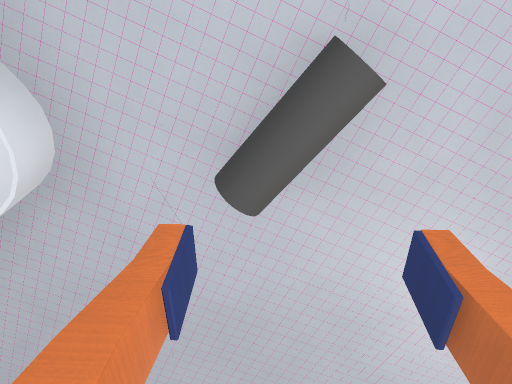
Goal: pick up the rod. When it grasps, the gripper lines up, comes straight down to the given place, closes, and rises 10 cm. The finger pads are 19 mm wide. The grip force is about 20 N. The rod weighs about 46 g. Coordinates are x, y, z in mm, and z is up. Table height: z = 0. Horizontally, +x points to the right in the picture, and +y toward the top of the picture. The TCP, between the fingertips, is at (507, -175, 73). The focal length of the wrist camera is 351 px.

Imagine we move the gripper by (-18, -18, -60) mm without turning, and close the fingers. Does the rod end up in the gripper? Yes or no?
No

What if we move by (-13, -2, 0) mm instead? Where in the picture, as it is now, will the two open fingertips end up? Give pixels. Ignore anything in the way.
(159, 252) and (367, 257)

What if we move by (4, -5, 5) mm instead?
(206, 270) and (423, 276)
